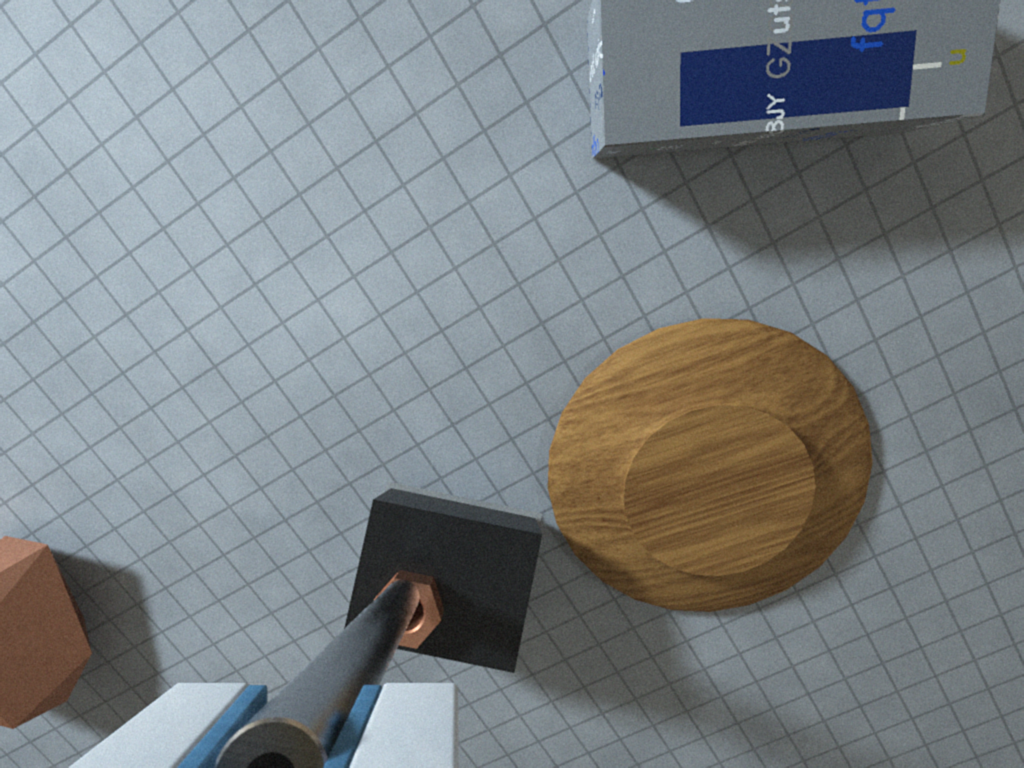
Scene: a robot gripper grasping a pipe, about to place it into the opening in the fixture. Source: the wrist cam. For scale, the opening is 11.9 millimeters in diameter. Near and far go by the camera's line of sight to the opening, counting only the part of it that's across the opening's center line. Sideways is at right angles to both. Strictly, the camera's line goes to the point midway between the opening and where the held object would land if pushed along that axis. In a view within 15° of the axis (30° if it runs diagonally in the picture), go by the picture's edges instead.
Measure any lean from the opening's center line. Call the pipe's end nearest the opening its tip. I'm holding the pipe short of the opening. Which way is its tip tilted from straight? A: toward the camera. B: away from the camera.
B
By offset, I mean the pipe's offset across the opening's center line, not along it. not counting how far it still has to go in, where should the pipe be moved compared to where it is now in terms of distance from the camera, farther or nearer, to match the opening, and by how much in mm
farther, 7 mm
